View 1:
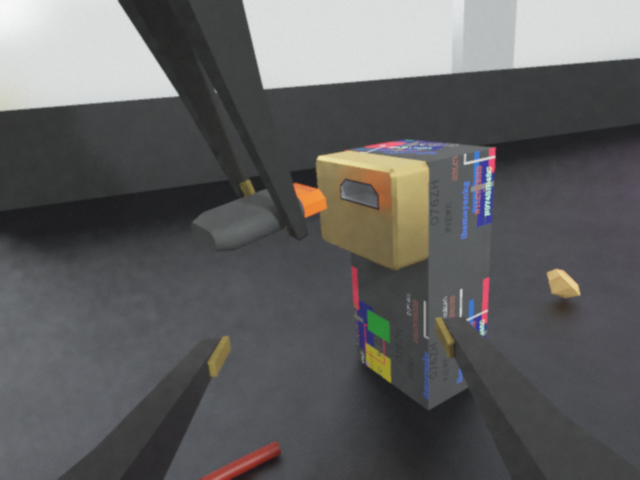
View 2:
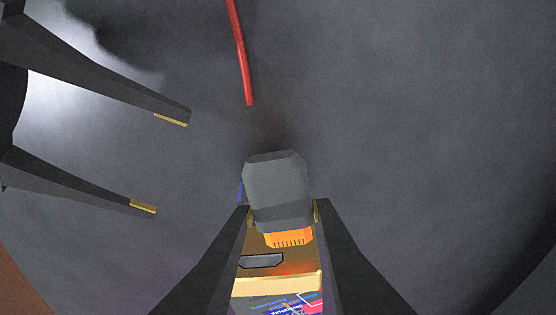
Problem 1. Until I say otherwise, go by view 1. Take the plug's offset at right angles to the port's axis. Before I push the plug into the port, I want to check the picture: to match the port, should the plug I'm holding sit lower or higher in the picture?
lower
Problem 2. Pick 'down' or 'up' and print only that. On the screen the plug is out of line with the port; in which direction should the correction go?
down
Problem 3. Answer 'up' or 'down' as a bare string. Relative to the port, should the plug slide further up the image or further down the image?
down
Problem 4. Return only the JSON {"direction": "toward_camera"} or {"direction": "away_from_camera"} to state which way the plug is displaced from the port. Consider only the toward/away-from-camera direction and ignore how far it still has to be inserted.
{"direction": "away_from_camera"}
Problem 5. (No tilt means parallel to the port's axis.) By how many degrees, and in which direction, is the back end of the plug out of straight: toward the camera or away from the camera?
2°, toward the camera
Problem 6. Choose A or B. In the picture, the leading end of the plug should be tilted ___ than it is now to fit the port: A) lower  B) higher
A
